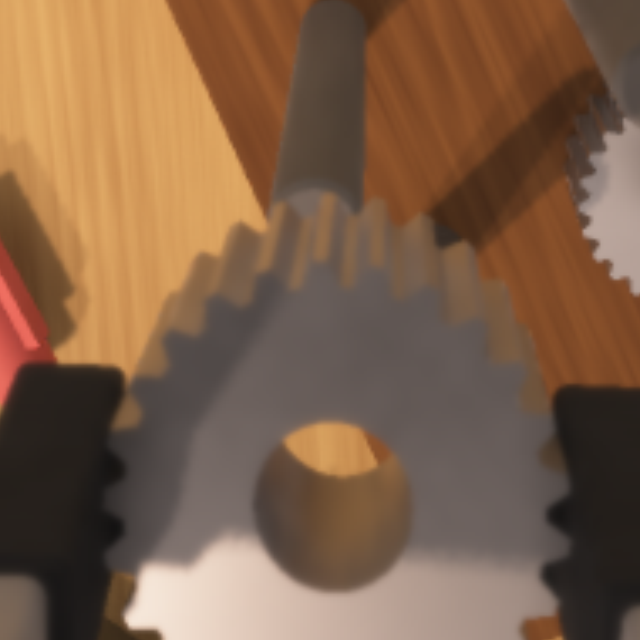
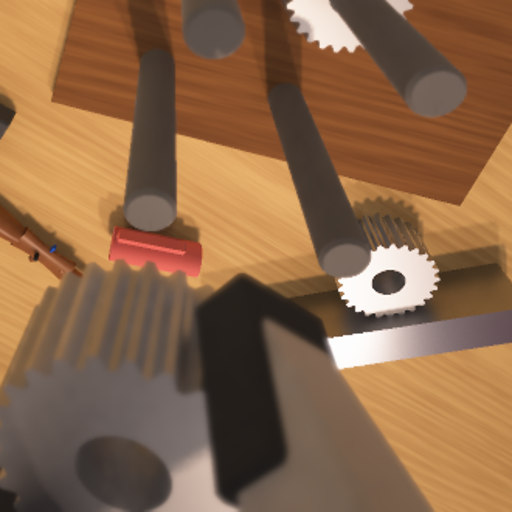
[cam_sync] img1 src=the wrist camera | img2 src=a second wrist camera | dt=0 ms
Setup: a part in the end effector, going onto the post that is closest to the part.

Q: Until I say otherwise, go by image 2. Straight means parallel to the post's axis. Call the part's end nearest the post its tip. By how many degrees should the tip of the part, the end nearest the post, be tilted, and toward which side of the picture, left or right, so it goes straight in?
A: 8° to the left

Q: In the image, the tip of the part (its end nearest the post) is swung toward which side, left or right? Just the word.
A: right

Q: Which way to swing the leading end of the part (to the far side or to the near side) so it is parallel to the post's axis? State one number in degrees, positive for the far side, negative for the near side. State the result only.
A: -5

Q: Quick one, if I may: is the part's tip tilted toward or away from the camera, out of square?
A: Away

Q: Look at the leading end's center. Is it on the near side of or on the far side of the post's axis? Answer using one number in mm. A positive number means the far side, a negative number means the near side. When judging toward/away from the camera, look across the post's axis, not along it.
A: -4.1

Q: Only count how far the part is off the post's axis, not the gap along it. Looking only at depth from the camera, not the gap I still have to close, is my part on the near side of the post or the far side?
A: It's on the near side.

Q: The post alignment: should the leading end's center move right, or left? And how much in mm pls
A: left, 0.1 mm

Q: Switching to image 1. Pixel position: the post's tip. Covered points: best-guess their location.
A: (315, 229)

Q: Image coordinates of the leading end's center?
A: (340, 403)

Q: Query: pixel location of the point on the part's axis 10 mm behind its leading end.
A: (334, 492)

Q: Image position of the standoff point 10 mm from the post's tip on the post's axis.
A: (309, 293)

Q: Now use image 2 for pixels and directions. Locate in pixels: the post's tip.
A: (149, 213)

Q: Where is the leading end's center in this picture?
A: (143, 360)

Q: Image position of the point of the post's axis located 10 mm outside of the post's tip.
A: (147, 264)

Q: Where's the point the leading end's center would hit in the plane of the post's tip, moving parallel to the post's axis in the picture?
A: (151, 195)

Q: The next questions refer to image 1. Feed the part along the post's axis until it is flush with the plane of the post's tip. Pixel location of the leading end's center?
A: (348, 206)

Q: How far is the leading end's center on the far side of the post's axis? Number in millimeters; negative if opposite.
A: -2.6
